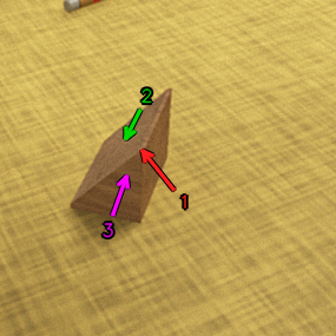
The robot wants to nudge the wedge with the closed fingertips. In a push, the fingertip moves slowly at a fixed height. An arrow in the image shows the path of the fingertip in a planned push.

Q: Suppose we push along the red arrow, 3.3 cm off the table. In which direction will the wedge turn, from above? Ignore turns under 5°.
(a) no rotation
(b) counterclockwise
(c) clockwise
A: c
